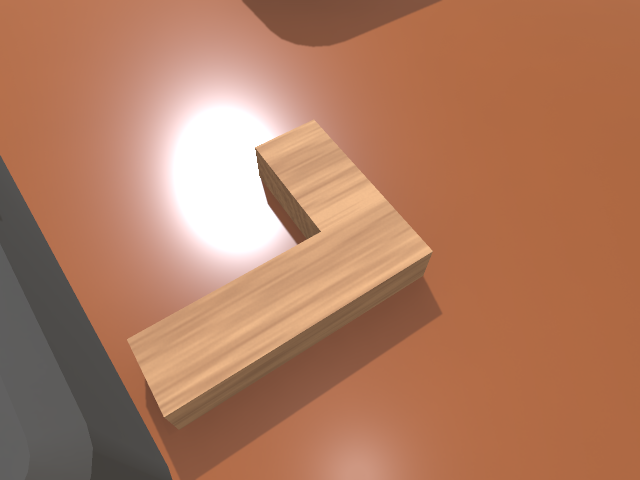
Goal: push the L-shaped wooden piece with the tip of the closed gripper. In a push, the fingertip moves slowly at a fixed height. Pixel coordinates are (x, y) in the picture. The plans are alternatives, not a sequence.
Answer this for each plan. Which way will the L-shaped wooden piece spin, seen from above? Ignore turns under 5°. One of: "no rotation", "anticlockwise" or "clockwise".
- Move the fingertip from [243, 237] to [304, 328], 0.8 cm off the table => anticlockwise
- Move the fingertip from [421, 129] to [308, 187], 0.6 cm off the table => anticlockwise
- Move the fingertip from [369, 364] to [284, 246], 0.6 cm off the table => no rotation
